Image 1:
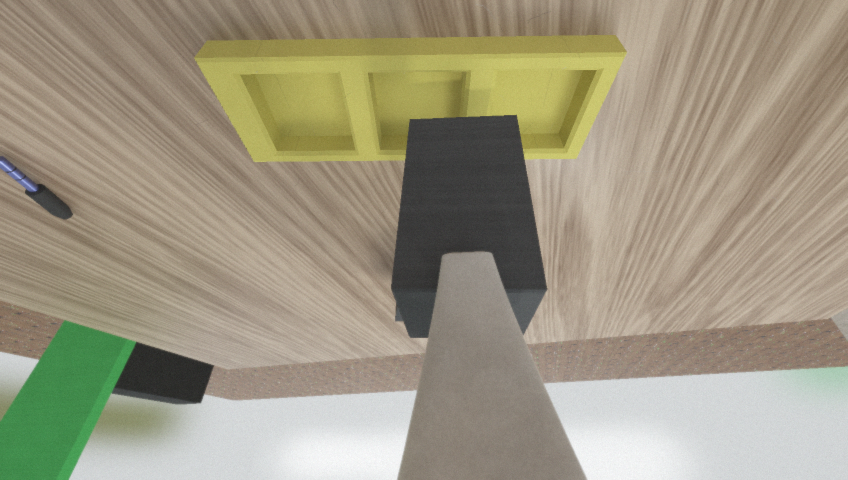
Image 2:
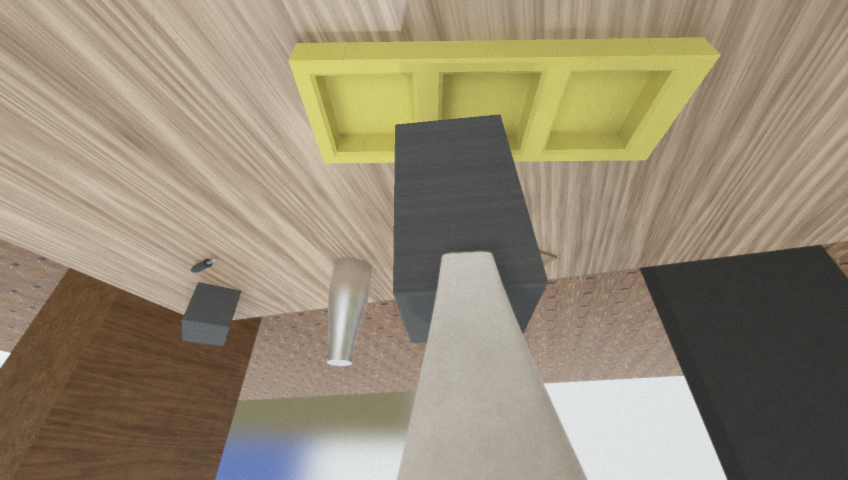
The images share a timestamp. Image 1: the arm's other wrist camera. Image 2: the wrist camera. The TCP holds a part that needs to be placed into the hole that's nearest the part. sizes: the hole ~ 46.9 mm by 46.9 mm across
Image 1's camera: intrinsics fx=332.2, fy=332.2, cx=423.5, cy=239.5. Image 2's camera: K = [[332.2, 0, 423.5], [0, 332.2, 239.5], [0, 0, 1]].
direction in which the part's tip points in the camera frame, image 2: [-0.04, -0.82, 0.57]
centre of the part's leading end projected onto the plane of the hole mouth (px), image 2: (446,119)
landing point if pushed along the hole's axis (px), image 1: (458,116)
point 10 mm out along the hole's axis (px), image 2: (487,130)
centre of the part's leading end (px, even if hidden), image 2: (448,158)
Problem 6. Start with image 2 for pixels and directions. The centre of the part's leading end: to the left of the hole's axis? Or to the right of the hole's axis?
left
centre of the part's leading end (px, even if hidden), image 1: (461,156)
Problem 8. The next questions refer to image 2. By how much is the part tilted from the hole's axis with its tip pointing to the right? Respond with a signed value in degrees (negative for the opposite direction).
-2.6
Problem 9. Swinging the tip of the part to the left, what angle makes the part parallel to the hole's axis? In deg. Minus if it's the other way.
-2.6
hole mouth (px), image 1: (418,117)
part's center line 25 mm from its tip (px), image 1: (462,196)
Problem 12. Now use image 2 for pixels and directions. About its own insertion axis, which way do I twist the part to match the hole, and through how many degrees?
Clockwise, through 3.9 degrees.
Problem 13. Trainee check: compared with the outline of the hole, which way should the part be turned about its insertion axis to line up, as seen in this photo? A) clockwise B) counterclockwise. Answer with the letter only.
A
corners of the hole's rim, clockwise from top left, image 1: (367,75), (466,73), (459,151), (379,152)
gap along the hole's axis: 30.4 mm
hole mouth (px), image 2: (485,118)
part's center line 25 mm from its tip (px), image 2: (453,197)
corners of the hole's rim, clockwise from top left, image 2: (443,76), (542,74), (520,152), (440,153)
